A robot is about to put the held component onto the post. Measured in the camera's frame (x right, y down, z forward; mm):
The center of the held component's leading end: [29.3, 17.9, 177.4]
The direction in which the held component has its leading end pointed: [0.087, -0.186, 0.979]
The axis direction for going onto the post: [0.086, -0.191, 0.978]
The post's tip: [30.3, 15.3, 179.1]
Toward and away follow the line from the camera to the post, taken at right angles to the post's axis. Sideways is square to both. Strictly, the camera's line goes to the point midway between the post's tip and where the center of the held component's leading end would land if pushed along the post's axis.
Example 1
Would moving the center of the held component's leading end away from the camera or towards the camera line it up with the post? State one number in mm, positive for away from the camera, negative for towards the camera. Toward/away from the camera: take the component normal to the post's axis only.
-1.9
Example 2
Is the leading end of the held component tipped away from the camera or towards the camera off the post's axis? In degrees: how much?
0°
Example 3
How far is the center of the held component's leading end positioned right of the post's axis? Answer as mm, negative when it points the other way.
-1.5
